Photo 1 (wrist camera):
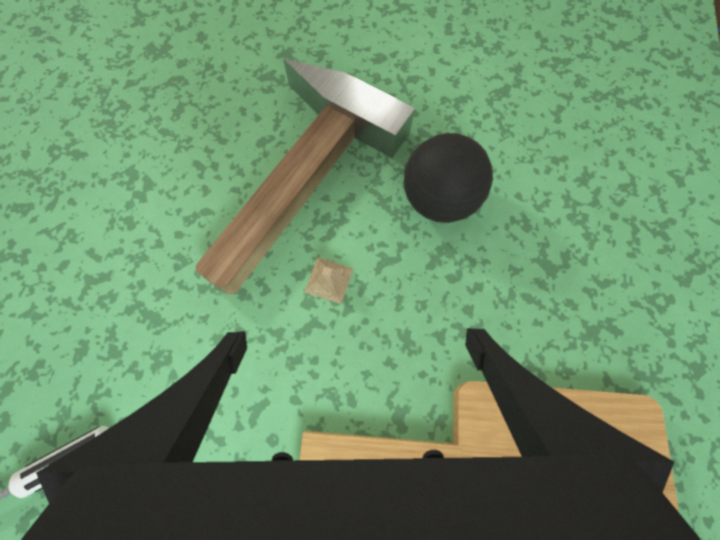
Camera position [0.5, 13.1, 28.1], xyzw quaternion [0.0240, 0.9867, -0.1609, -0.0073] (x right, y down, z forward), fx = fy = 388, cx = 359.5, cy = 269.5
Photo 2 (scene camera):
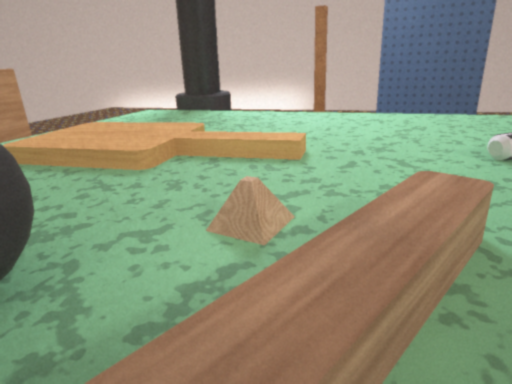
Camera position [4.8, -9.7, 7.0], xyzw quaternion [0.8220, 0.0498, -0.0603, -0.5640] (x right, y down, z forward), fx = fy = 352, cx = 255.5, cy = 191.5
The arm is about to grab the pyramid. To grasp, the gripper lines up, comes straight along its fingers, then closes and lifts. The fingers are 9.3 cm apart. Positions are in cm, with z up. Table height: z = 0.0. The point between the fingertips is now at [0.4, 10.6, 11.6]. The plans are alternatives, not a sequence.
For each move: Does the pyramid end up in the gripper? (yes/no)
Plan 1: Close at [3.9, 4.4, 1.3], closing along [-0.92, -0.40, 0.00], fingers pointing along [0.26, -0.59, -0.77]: no
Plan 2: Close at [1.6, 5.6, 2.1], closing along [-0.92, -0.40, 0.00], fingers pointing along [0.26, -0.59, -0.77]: no
